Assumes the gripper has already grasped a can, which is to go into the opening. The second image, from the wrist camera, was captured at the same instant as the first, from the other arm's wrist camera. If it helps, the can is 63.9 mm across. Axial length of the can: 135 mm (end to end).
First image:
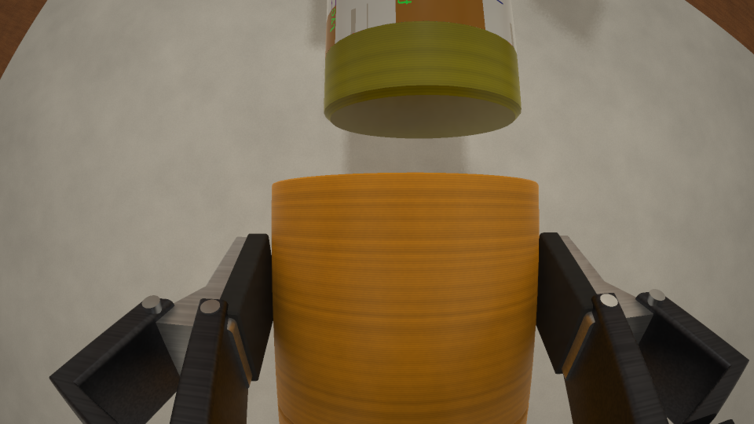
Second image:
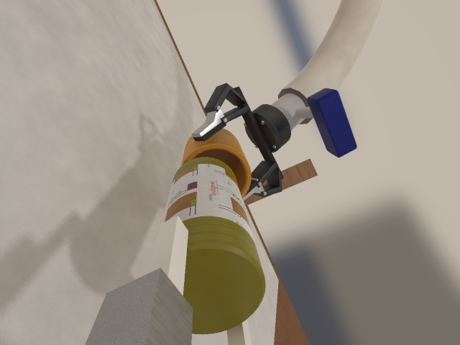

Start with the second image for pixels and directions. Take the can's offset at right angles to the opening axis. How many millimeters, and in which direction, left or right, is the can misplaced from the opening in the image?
12 mm, left
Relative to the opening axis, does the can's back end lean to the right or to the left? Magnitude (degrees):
0°
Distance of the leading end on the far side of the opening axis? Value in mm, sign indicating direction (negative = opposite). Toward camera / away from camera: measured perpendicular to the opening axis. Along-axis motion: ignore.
-2
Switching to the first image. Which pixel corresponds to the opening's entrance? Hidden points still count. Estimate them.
(405, 186)
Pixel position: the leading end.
(422, 121)
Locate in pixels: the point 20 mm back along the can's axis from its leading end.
(421, 63)
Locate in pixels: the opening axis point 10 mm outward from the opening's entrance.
(404, 152)
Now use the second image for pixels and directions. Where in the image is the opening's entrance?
(215, 178)
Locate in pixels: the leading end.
(205, 186)
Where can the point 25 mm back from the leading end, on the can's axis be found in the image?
(205, 198)
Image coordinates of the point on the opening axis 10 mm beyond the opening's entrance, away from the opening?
(216, 182)
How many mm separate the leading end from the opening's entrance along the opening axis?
22 mm
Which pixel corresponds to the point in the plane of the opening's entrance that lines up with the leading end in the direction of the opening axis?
(204, 178)
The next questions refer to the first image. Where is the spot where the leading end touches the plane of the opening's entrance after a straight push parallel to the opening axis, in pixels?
(423, 188)
